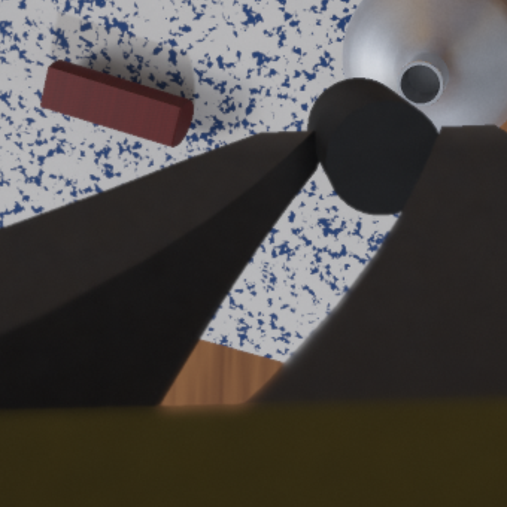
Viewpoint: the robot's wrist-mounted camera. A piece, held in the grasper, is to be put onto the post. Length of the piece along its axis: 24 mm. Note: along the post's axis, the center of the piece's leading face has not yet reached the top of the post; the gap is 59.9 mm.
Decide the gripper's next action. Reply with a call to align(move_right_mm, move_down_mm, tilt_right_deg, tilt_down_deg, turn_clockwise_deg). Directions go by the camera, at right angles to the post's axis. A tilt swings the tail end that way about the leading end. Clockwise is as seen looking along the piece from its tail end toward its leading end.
align(3.2, 4.4, -21, 2, 0)
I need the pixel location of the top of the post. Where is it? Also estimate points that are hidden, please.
(420, 84)
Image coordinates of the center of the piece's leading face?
(357, 126)
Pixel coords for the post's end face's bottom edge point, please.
(420, 107)
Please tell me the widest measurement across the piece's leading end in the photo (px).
100 px
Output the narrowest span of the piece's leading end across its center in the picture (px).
95 px
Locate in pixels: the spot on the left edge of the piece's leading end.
(307, 129)
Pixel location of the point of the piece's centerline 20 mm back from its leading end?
(380, 152)
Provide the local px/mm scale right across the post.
4.0
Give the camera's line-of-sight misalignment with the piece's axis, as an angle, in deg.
15 degrees
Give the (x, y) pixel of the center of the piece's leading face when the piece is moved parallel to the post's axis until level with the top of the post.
(406, 66)
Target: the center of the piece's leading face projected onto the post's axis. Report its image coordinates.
(376, 150)
